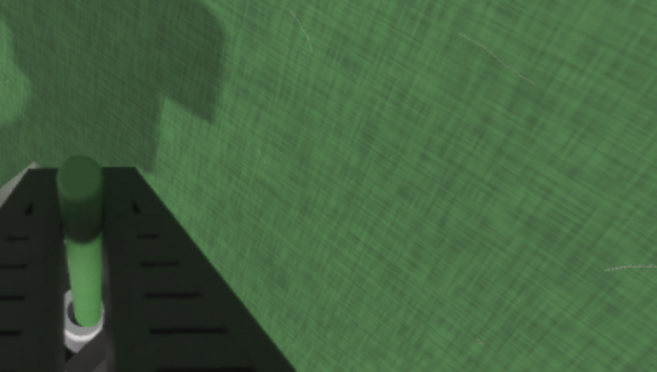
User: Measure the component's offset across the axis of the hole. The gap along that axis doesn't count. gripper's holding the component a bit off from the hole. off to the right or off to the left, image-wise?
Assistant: to the right

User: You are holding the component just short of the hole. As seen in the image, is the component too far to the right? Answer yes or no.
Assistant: Yes

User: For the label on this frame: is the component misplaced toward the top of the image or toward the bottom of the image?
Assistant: Bottom
